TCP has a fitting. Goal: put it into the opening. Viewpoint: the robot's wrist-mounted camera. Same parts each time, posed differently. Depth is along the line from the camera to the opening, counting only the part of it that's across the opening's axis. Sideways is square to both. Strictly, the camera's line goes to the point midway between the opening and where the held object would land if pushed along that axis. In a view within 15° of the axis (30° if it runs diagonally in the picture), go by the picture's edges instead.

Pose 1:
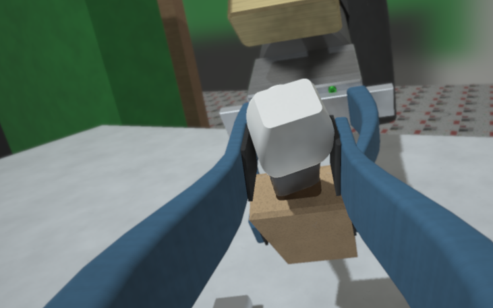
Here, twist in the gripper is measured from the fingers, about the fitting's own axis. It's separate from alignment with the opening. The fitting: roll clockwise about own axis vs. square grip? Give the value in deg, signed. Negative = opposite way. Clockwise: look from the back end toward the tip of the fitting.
-17
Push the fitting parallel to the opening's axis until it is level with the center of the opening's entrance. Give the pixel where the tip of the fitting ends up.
[299, 191]

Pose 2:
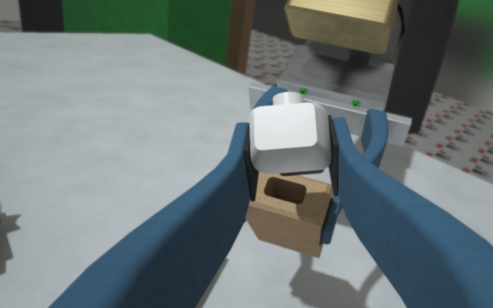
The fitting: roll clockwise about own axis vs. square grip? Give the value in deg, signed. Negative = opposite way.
-1
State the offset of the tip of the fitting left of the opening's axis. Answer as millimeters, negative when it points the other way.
-8
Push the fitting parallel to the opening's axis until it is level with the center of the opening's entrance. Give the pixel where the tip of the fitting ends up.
[304, 187]

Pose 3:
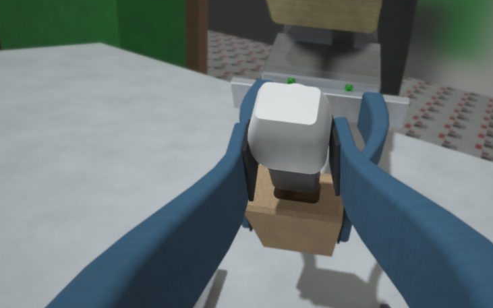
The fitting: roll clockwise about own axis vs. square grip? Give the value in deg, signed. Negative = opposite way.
+12
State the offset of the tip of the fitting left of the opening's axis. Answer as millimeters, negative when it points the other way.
0
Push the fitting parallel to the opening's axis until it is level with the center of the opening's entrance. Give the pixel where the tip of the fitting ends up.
[297, 190]
